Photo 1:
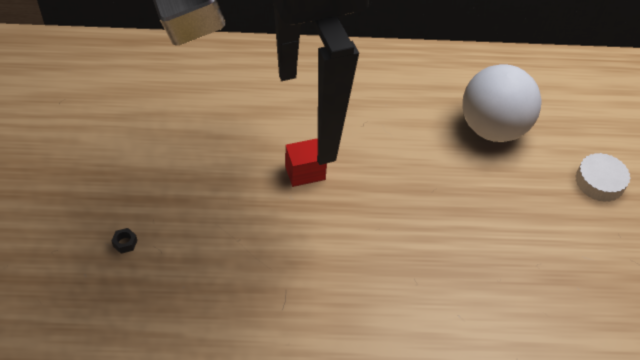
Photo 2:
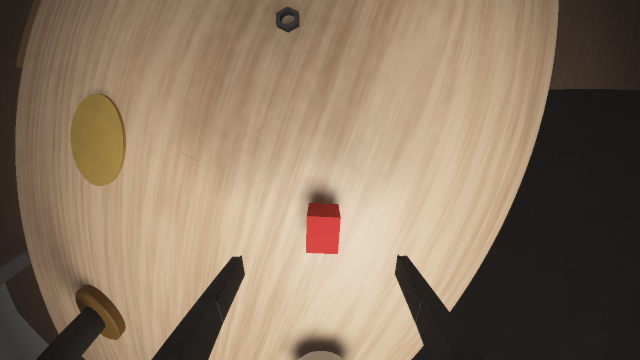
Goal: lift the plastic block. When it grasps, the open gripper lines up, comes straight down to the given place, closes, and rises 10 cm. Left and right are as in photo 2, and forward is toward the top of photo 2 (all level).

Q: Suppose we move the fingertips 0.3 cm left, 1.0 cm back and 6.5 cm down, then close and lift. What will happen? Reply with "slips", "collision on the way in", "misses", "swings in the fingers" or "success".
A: success
